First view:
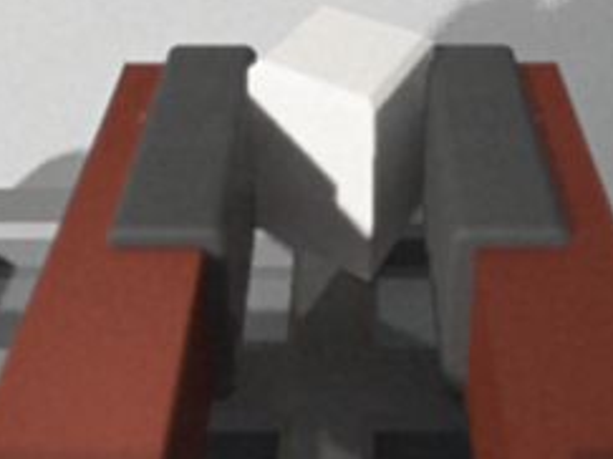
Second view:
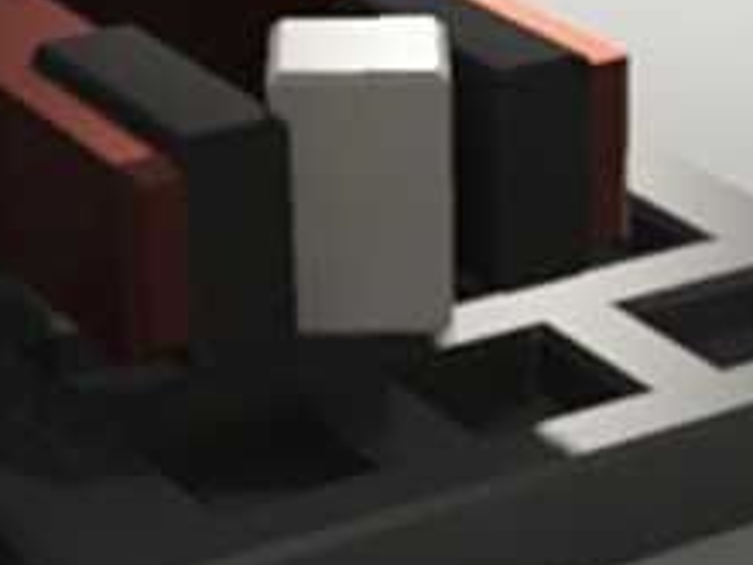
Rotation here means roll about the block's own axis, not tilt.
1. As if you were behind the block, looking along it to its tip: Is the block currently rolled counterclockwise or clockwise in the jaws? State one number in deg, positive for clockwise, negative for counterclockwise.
29.6

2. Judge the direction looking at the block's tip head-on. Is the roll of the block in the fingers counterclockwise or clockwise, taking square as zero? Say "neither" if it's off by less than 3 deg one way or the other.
counterclockwise
